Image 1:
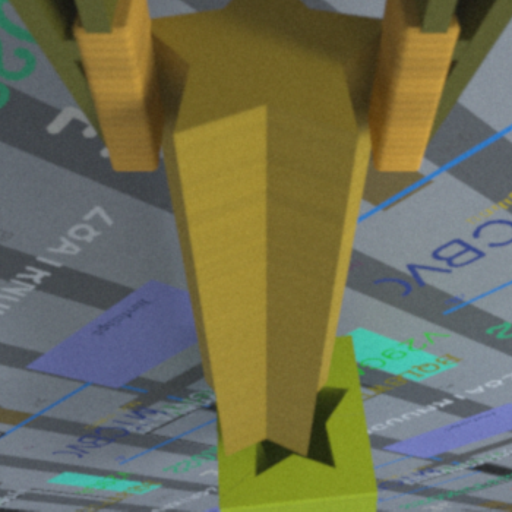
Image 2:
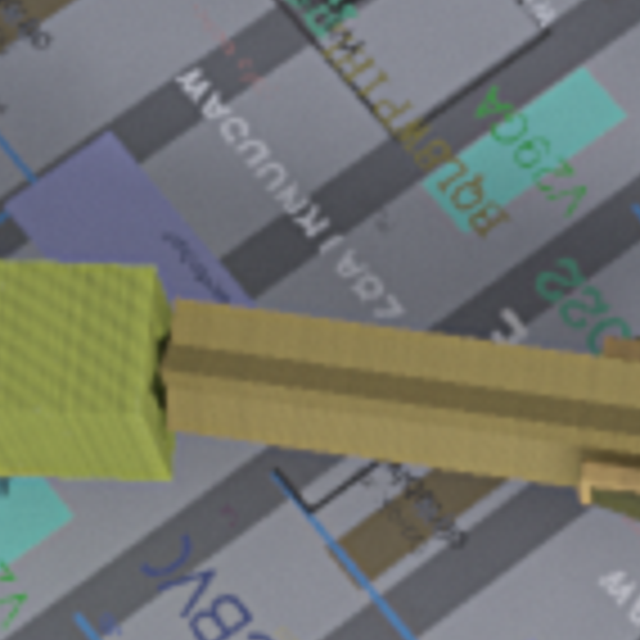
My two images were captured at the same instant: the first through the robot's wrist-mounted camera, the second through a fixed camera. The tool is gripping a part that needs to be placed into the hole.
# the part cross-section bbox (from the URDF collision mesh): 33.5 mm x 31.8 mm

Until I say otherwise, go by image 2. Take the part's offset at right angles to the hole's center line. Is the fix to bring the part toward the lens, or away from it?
Toward the lens, 6.1 mm.

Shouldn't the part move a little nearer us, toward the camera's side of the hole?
Yes

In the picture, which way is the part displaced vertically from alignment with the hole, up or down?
Up

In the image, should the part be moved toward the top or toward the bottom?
Bottom

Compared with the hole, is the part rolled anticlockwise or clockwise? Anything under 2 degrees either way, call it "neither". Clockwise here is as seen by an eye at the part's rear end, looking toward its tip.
Clockwise

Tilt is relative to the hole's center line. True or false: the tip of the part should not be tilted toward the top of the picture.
True

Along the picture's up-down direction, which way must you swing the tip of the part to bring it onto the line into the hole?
Downward

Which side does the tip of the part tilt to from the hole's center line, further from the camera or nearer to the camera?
Further

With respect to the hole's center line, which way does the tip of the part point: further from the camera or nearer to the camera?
Further
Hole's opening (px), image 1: [289, 415]
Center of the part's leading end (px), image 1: [266, 401]
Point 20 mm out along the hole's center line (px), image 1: [283, 389]
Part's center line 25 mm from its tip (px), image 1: [266, 365]
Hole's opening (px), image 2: [163, 376]
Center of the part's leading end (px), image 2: [176, 362]
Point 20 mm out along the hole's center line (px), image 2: [241, 379]
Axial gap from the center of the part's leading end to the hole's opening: 2.0 mm
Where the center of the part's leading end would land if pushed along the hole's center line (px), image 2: [168, 361]
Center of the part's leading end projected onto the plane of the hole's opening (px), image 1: [267, 403]
